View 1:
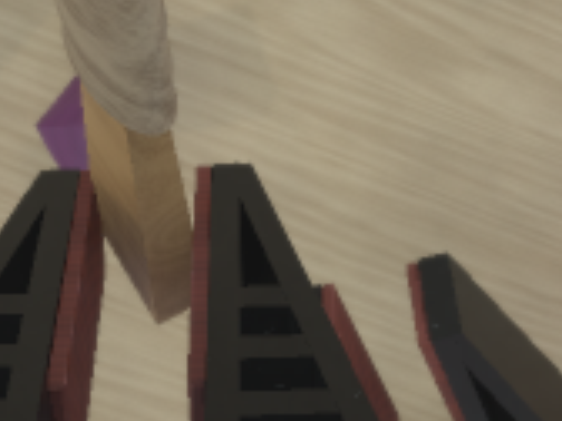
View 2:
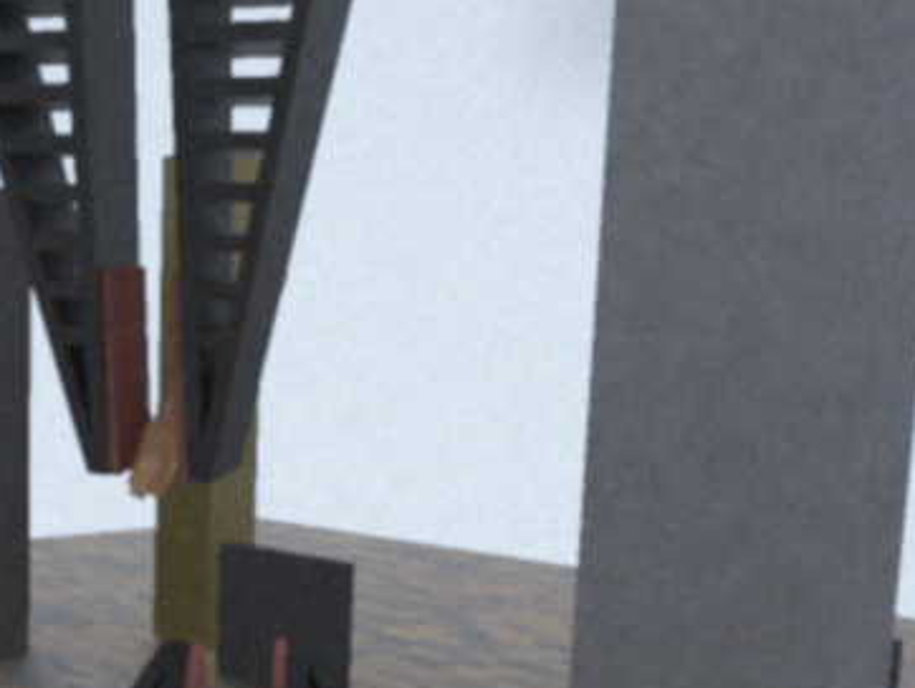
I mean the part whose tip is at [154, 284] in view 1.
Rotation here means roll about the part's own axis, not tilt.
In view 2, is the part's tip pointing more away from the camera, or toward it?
Toward

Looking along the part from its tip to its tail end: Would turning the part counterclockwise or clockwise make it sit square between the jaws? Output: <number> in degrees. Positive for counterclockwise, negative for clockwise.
29

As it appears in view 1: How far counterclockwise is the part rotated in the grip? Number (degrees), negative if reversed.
29
